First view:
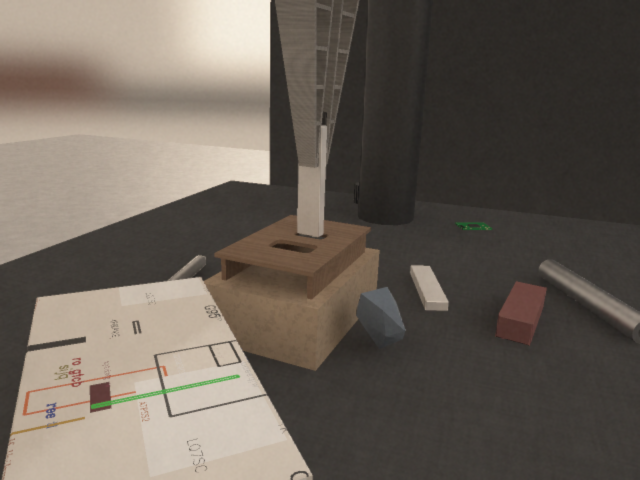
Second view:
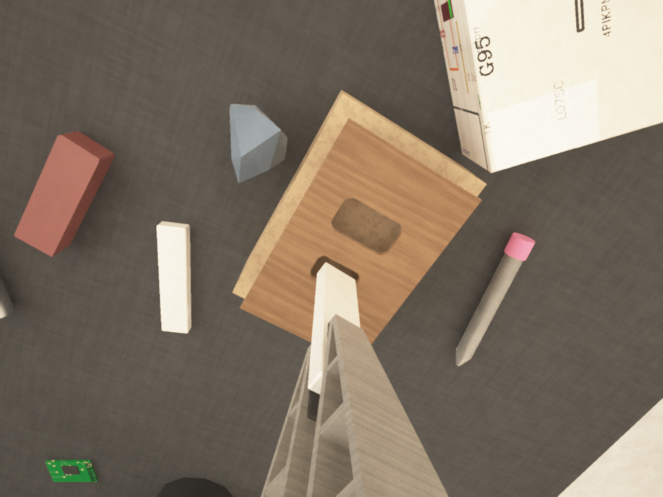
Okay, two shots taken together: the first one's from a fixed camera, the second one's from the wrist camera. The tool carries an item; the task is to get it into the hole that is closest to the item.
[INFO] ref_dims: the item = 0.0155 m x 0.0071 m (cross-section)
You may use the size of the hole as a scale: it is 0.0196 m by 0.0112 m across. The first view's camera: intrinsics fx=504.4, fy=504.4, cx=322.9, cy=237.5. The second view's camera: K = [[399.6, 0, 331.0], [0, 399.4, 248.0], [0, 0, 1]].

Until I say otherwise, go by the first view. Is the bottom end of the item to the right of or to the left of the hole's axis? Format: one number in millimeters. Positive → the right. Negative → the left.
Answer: -0.7

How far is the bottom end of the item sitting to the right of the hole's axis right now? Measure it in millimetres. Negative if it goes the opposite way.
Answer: -0.7

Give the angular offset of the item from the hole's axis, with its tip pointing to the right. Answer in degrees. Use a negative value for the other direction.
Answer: 0

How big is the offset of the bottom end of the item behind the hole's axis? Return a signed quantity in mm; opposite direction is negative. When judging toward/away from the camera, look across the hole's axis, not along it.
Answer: 0.3

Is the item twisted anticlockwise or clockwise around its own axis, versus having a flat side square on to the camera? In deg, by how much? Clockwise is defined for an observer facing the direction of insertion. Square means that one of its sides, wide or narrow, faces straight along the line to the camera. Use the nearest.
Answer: Clockwise, 28 degrees
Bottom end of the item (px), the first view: [310, 234]
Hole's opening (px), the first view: [311, 234]
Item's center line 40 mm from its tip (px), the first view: [312, 171]
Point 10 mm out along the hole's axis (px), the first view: [311, 219]
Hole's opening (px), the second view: [334, 275]
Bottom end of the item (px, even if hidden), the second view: [336, 276]
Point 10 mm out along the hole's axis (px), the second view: [334, 287]
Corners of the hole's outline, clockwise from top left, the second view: [321, 254], [361, 276], [347, 295], [308, 275]
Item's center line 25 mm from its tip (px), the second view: [336, 308]
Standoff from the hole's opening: 0.2 mm
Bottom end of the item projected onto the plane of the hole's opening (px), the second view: [336, 276]
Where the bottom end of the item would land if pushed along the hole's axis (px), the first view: [310, 234]
